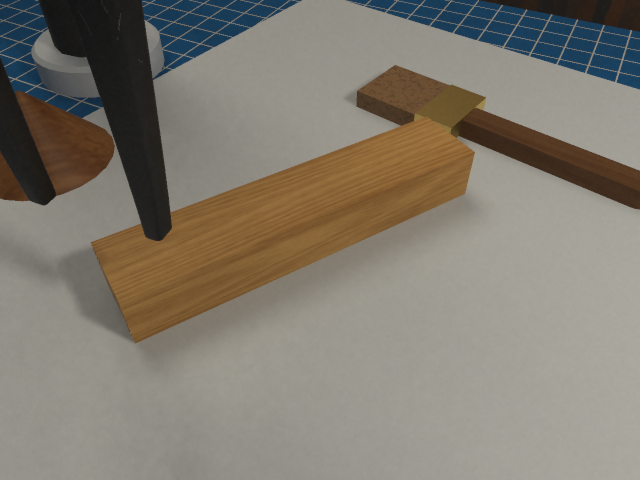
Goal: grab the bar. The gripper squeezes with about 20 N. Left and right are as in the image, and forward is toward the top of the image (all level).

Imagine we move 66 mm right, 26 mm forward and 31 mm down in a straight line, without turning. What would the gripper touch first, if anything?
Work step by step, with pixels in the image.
Path of the gripper's tip: (99, 215) to (286, 227)
Height above the table: 68 mm to 38 mm
Nothing is in the way.
Answer: Nothing
